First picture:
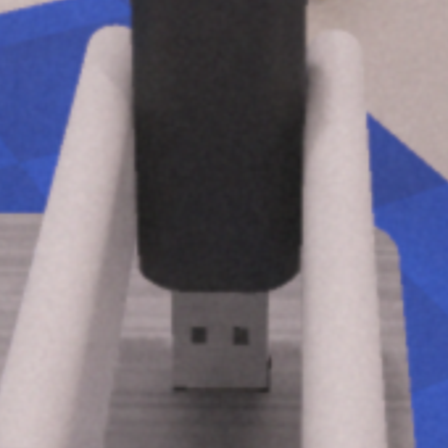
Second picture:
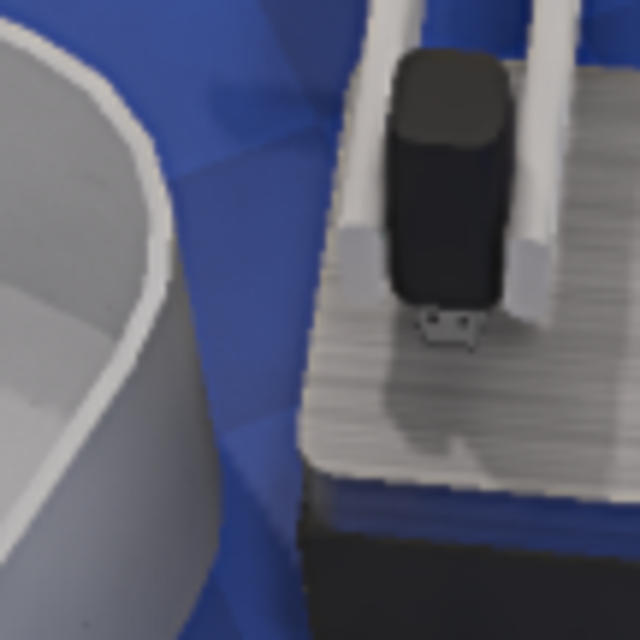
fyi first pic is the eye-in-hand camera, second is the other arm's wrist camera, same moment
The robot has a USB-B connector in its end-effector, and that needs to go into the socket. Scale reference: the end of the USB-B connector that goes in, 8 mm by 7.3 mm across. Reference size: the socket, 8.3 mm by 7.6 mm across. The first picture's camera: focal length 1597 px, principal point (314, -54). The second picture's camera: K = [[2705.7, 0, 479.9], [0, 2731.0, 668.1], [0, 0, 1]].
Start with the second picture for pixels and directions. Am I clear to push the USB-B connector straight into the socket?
Yes. It's lined up and straight, so slide it straight in.
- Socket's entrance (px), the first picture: (223, 362)
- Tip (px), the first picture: (222, 361)
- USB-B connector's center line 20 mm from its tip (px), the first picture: (221, 166)
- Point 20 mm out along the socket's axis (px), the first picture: (223, 168)
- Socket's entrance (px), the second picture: (451, 318)
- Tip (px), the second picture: (452, 317)
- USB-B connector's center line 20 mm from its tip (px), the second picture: (450, 223)
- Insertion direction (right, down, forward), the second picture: [0.00, 0.40, 0.92]
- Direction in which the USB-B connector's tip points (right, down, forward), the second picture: [0.00, 0.40, 0.92]
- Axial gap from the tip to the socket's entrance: 0.2 mm
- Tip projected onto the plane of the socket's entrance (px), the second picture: (452, 318)
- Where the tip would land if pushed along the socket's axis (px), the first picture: (222, 362)
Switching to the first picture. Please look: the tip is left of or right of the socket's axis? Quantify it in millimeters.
0.1 mm left
